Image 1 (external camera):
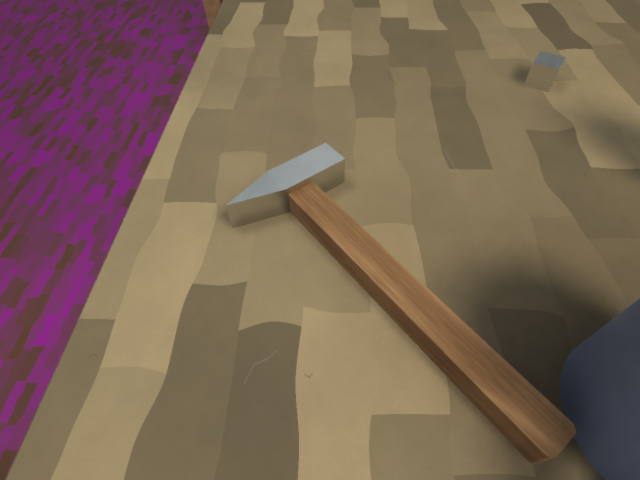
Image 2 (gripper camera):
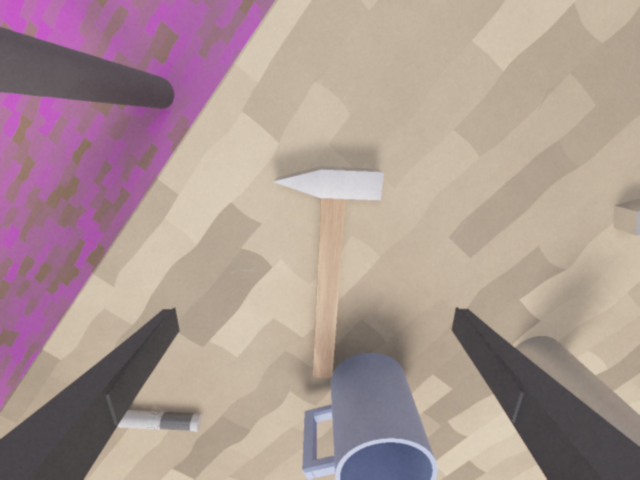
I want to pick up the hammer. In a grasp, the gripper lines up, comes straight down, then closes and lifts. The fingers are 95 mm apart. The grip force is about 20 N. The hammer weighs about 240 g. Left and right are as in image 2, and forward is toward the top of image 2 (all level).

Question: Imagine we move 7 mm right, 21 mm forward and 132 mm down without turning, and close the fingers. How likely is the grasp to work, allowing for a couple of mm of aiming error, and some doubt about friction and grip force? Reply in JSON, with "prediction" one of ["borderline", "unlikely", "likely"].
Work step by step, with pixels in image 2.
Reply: Open fingertips: (259, 186) and (391, 187)
Their height above the table: 24 mm
Way in: clear.
Between the pads: nothing. They close 4 mm short of it.
Answer: {"prediction": "unlikely"}

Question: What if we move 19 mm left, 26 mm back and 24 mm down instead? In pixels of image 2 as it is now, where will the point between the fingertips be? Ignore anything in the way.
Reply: (274, 336)

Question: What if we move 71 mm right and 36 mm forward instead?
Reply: (546, 218)

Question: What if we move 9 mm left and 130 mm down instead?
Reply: (304, 215)

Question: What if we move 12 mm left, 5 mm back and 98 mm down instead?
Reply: (297, 235)
